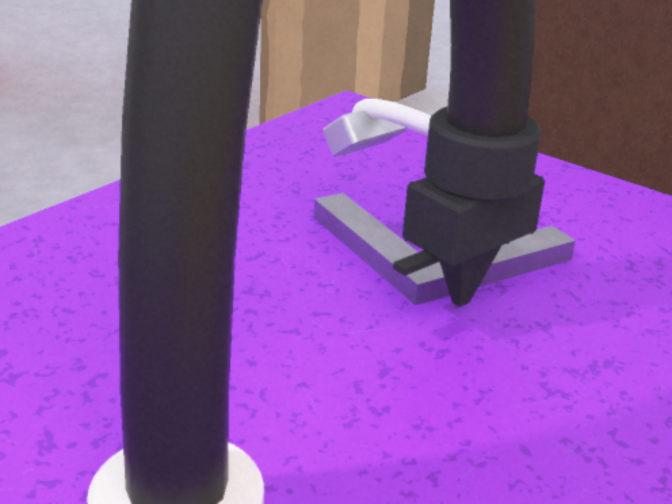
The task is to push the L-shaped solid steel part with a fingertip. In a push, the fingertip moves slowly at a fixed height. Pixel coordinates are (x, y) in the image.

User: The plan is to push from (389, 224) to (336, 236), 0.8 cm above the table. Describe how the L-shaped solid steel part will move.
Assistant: It slides, and turns counterclockwise by about 20° (seen from above).
